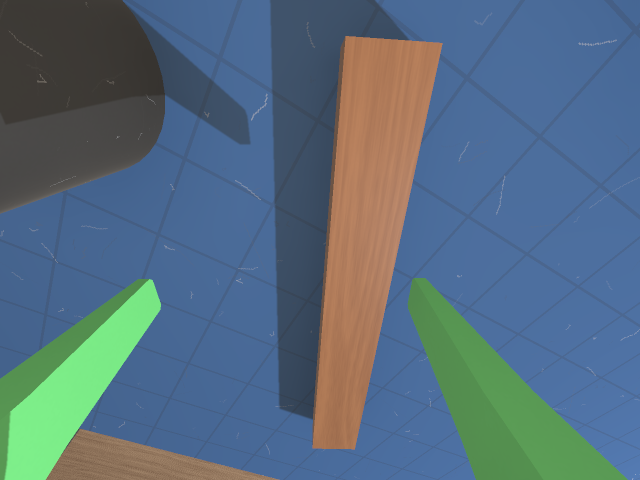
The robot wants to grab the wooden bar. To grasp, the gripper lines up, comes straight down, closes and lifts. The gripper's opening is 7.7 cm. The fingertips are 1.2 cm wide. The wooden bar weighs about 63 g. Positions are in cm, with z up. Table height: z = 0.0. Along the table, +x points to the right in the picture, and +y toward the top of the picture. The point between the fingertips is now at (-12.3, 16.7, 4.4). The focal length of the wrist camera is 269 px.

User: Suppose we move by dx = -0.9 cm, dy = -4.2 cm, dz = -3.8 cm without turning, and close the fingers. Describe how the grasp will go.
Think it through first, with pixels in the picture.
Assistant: Open fingertips: (201, 311) and (355, 310)
Their height above the table: 0.6 cm
Way in: a finger hits the wooden bar at (359, 319).
Answer: A finger hits the wooden bar on the way in.

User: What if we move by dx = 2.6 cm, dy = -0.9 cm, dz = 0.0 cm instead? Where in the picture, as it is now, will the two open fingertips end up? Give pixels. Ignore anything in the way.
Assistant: (245, 315) and (484, 314)

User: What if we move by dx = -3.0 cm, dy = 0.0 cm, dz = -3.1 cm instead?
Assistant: (122, 244) and (313, 244)
